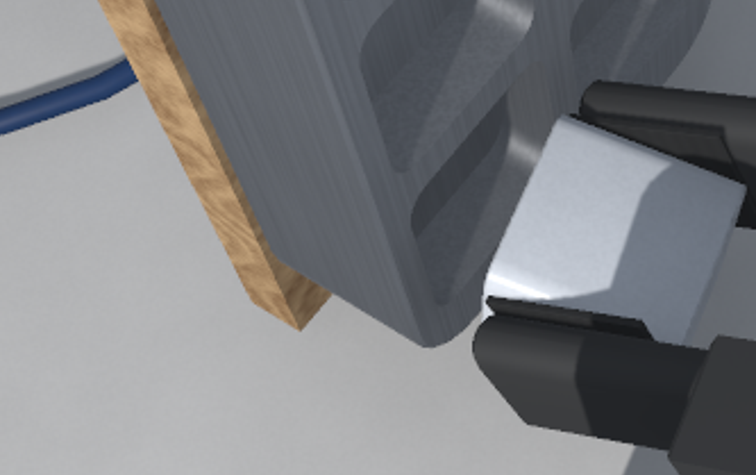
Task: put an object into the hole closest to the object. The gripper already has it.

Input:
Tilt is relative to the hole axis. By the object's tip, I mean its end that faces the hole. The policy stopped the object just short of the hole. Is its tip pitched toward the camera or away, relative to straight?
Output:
Its tip is pitched toward the camera.
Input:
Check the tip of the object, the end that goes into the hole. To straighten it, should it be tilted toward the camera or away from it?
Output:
Away from it
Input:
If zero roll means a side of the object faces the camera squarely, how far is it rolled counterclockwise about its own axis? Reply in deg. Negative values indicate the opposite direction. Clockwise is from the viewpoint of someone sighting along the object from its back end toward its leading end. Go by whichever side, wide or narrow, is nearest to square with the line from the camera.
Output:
-25
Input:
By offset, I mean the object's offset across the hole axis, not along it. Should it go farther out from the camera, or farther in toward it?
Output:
Farther in toward the camera, 2.0 mm.
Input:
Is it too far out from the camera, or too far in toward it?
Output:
Too far out from the camera, 2.0 mm.
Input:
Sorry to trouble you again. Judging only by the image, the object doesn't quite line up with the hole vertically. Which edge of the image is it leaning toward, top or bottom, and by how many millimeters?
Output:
Bottom, 4.0 mm
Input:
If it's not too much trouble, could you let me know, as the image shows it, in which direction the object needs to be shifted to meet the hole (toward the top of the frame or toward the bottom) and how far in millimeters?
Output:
Toward the top of the frame, 4.0 mm
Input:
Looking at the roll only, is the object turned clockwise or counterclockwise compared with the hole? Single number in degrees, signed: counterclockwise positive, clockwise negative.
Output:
0
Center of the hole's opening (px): [489, 186]
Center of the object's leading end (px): [519, 236]
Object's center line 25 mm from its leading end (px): [683, 299]
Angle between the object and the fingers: 27°
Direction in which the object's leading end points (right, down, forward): [-0.93, -0.36, -0.06]
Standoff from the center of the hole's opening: 7.0 mm
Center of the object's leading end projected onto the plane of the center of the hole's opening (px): [479, 213]
